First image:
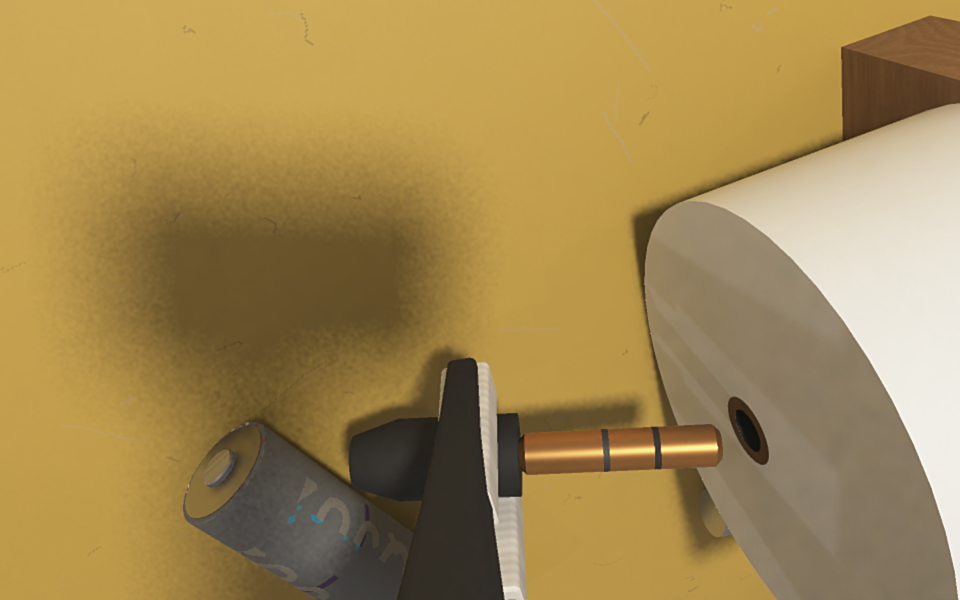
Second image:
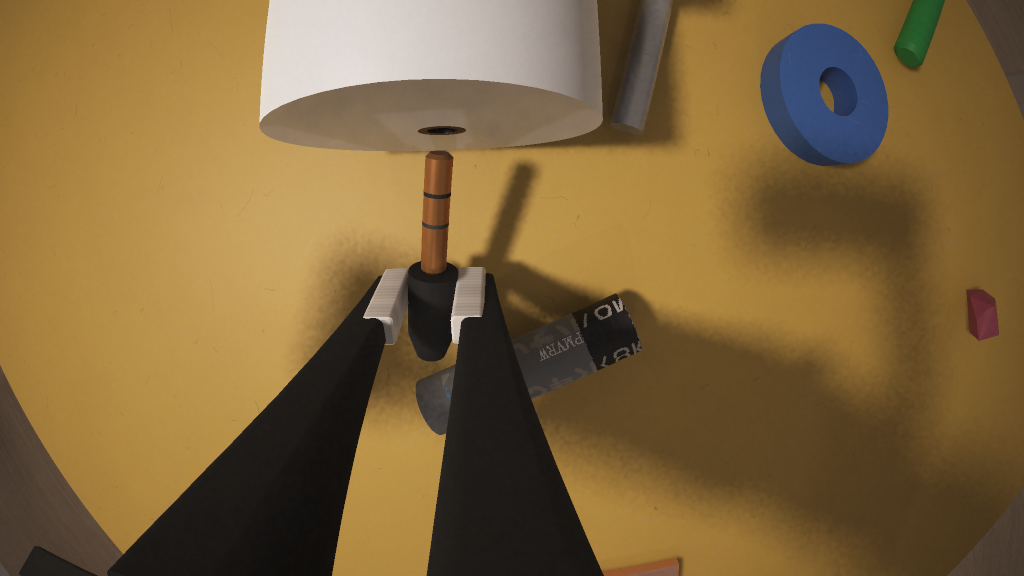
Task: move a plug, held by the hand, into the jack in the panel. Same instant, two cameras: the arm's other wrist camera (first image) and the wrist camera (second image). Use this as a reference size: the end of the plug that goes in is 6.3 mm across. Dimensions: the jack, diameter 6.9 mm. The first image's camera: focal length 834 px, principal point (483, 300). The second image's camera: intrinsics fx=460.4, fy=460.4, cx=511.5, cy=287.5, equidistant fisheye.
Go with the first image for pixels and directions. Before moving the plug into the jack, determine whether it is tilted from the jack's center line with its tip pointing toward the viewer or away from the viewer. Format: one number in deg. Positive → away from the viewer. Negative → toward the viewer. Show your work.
If it were straight, the plug would be seen about 71° from end-on
It's seen about 80° from end-on
Its back end leans 80 - 71 = 9° away from the viewer, so its tip points toward the viewer
Answer: -9
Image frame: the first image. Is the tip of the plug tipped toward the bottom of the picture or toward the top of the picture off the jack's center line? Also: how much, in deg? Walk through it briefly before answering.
Tip at (719, 444)
50 mm back along its center line: (390, 460)
If it were straight, that would be at (405, 576)
The difference has a component of 116.2 px toward the top of the picture
At about 6.88 px/mm, that's 116.2 / 6.88 = 16.9 mm
Its back end leans asin(16.9 / 50) = 20° that way, so its tip points toward the bottom of the picture
Answer: down, 20°
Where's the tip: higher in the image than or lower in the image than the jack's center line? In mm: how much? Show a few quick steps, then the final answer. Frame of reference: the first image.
Tip at (719, 444), jack at (747, 430)
Gap along the axis ≈ 5.2 mm
Pushed straight in, it lands at (750, 431)
Its miss has a component of 2.5 px toward the bottom of the picture
Scale that way ≈ 6.87 px/mm
Offset = 2.5 / 6.87 = 0.4 mm
Answer: lower, 0.4 mm
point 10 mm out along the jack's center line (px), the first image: (688, 455)
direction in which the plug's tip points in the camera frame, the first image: [0.99, -0.06, -0.09]
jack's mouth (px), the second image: (441, 130)
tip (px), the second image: (439, 152)
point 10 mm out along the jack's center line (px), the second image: (442, 173)
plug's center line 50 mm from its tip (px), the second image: (431, 336)
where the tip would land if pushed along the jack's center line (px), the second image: (439, 130)
